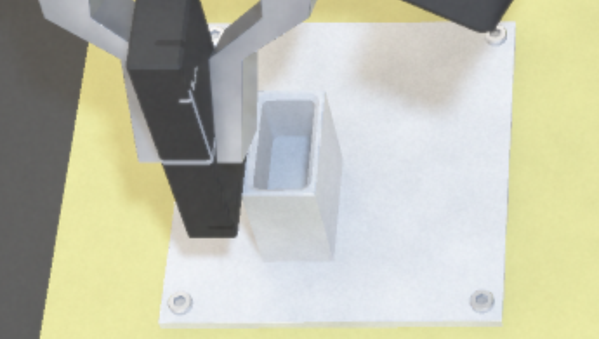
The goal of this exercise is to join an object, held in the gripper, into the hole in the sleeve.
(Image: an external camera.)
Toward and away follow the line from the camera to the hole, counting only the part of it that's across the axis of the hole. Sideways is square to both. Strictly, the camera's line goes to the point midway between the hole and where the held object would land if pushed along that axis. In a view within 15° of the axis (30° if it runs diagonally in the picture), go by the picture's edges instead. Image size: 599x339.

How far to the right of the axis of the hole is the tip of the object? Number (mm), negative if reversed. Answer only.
-20.4
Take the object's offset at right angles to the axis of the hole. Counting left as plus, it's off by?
20.4 mm
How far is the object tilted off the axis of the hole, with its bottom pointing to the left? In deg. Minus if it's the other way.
0
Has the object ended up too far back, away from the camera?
No
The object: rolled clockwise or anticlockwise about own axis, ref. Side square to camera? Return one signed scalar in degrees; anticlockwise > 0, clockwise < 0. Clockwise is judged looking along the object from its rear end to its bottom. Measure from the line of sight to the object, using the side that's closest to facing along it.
-22
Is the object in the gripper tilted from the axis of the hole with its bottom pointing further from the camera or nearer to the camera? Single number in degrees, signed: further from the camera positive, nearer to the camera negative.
1
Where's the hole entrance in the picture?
(283, 141)
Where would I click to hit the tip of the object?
(218, 195)
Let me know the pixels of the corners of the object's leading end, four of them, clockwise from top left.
(202, 154), (244, 154), (234, 237), (191, 237)
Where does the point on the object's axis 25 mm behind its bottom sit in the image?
(201, 145)
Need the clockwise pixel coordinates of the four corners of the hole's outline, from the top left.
(261, 97), (314, 97), (305, 186), (251, 186)
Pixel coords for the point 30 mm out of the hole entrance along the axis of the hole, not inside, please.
(265, 79)
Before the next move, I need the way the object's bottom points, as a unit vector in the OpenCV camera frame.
[-0.01, 0.53, 0.85]
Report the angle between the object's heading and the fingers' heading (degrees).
36
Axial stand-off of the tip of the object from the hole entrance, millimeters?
2.4 mm
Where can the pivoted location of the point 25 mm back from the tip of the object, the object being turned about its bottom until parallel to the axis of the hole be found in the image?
(200, 144)
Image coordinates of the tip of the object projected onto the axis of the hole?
(282, 136)
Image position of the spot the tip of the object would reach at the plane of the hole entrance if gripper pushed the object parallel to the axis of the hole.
(219, 200)
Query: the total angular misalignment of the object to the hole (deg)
1
